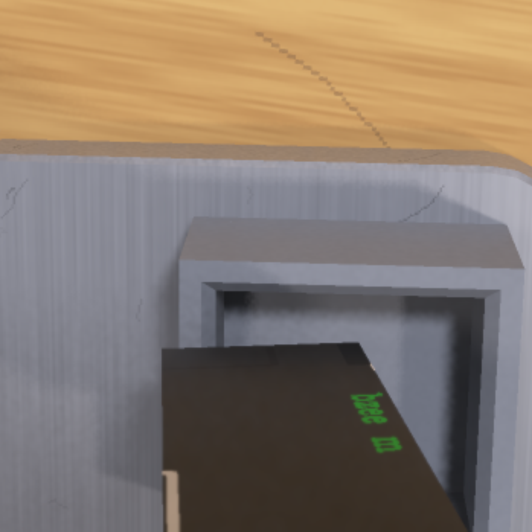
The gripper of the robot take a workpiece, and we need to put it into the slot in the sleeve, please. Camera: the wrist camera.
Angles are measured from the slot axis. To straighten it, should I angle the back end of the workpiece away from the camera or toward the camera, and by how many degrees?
Away from the camera, 8 degrees
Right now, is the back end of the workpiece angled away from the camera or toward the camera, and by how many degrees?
Toward the camera, 8 degrees
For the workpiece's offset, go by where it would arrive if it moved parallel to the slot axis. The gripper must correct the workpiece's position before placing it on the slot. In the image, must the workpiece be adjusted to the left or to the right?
To the right
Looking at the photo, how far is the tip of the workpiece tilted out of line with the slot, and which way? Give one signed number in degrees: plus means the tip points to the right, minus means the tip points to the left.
-7°
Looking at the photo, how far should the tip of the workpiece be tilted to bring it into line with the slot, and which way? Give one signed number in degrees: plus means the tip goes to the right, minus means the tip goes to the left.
7°
